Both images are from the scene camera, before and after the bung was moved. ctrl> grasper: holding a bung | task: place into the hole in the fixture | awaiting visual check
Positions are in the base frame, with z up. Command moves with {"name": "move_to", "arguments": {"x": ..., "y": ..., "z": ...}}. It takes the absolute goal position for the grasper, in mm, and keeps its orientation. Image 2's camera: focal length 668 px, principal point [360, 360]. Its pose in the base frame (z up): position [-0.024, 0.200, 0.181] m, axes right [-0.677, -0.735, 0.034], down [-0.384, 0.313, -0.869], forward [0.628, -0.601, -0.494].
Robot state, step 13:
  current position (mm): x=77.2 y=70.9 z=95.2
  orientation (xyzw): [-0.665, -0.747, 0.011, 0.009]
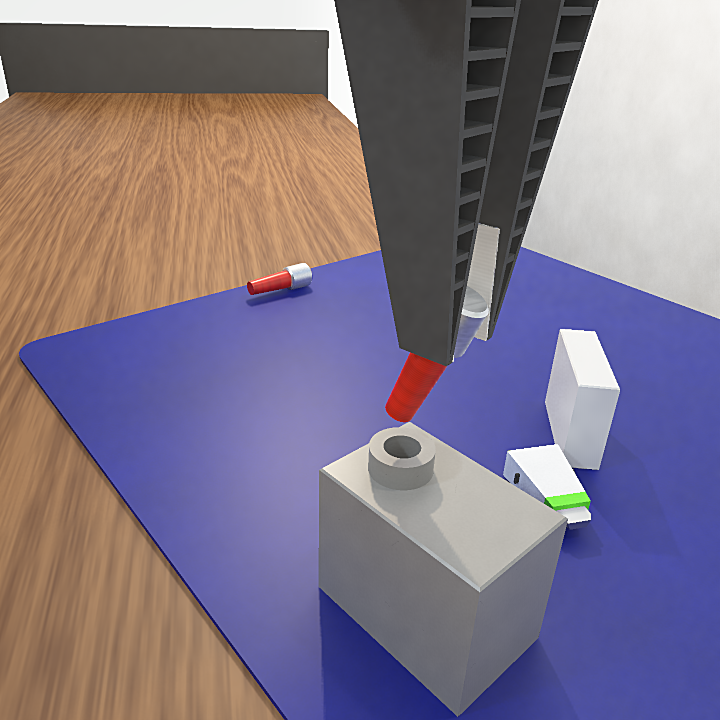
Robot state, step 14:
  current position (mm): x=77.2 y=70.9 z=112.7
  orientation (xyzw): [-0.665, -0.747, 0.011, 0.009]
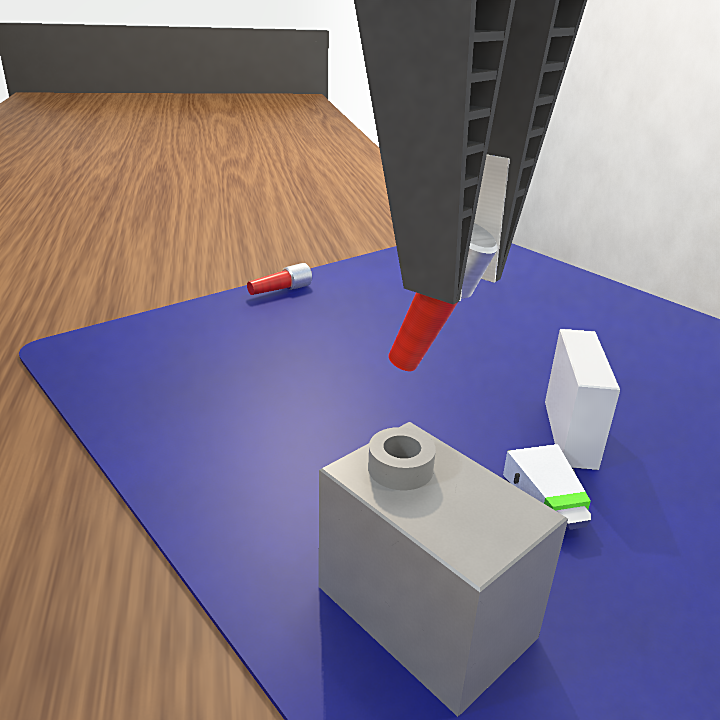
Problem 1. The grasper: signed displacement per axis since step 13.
x=0.0 y=0.0 z=17.5

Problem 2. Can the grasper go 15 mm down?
{"name": "move_to", "arguments": {"x": 77.2, "y": 70.9, "z": 97.7}}

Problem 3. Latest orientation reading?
[-0.665, -0.747, 0.011, 0.009]
